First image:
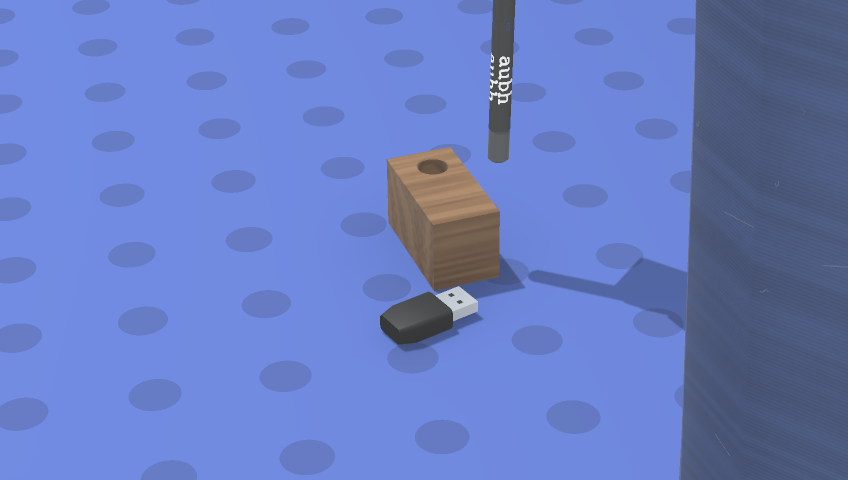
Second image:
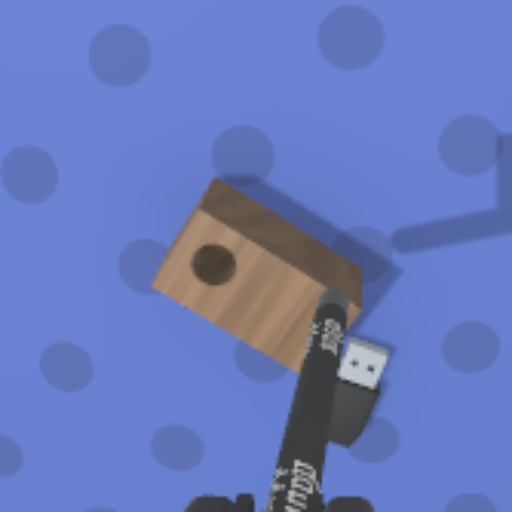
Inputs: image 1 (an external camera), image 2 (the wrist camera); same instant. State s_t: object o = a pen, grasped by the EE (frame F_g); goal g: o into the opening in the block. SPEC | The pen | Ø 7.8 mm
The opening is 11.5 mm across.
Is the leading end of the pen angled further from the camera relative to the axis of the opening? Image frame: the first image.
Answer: No
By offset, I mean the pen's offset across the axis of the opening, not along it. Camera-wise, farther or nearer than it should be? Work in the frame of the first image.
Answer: Nearer
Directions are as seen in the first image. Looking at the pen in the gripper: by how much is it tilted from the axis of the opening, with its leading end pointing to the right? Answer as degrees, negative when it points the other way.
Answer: -2
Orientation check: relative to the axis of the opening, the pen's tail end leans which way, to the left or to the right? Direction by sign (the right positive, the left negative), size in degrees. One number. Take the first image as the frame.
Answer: 2
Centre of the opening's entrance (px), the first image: [432, 166]
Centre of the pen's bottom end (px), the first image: [498, 159]
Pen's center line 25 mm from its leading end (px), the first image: [500, 95]
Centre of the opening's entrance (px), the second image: [213, 265]
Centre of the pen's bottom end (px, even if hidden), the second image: [334, 301]
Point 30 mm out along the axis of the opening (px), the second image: [195, 315]
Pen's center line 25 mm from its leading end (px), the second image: [326, 337]
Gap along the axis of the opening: 14.8 mm
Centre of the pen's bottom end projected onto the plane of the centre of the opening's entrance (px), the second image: [335, 278]
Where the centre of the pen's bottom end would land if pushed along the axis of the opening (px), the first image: [497, 194]
